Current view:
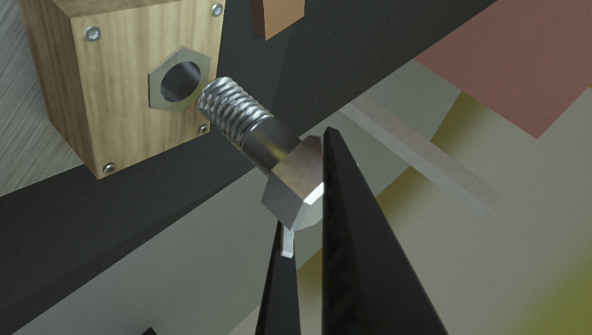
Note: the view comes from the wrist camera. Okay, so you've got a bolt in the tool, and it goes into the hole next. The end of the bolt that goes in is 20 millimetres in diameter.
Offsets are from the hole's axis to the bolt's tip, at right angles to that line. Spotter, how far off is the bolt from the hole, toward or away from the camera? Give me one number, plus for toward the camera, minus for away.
+2.5 mm
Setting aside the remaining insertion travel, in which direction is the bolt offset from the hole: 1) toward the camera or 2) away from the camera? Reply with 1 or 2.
1
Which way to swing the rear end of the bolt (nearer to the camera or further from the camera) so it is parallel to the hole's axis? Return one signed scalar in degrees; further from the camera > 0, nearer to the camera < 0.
0
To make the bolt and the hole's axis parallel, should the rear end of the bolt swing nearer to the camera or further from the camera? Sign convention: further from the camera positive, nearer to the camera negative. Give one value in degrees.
0
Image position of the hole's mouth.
(181, 82)
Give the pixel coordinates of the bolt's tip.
(215, 95)
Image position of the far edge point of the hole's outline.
(192, 92)
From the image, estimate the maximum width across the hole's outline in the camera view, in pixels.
47 px
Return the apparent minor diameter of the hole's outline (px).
33 px
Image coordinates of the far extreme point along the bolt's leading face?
(224, 103)
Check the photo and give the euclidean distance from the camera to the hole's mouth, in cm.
18.4 cm
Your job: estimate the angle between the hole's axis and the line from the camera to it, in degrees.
50 degrees
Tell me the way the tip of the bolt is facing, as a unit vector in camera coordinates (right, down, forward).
[-0.69, -0.64, 0.34]
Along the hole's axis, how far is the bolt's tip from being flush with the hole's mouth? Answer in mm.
19.8 mm
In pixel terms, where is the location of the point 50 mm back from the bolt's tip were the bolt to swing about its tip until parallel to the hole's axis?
(298, 168)
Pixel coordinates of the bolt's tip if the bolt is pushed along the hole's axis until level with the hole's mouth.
(186, 70)
